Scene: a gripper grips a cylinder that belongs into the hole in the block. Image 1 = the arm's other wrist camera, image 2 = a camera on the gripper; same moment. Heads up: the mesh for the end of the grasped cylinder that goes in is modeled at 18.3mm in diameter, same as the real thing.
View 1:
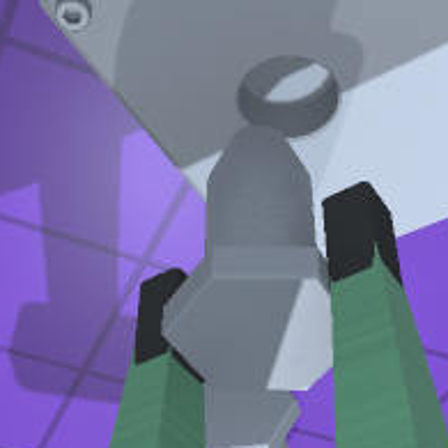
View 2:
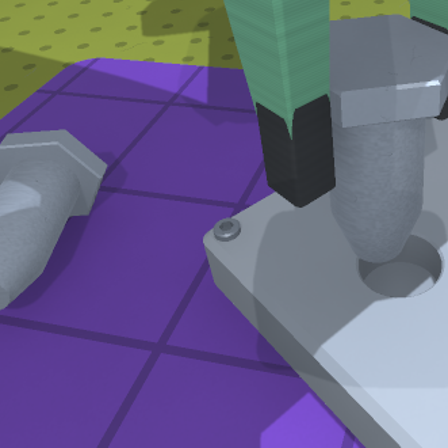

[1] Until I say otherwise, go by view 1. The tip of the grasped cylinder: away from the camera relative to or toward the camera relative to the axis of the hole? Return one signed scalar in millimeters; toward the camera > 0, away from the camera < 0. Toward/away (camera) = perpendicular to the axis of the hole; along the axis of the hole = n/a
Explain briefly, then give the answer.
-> View 1: leading end at [258, 148], hole at [288, 100]
View 2: leading end at [377, 242], hole at [400, 261]
Let g be the gap along the axis, d the offset away from view 1's camera, and s the offset to the right in view 1
s ≈ -5.7 mm
In view 1 it looks 8.3 mm out along the axis: 0.6 g + 0.8 d + 0.02 s = 8.3
In view 2 it looks 3.8 mm out along the axis: 0.67 g - 0.72 d + 0.2 s = 3.8
Solving: g = 10.3 mm, d = 2.8 mm
Answer: -2.8
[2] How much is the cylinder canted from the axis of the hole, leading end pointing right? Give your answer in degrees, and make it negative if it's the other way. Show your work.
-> Leading end at [258, 148]
30 mm back along its center line: [261, 266]
If it were straight, that would be at [257, 268]
The difference has a component of 3.6 px right
At about 6.22 px/mm, that's 3.6 / 6.22 = 0.6 mm
Its rear end leans asin(0.6 / 30) = 1° that way, so its leading end points left
Answer: -1
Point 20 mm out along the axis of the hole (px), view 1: [290, 171]
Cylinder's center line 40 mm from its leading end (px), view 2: [374, 74]
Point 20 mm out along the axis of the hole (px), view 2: [399, 194]
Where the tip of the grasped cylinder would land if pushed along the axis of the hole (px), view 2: [378, 276]
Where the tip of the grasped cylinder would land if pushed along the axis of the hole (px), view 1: [258, 113]
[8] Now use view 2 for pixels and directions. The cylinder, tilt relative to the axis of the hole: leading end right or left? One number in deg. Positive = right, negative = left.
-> -1
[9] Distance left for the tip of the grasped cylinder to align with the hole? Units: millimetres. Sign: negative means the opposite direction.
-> -4.8
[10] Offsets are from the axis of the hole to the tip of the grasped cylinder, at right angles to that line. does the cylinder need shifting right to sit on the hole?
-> yes
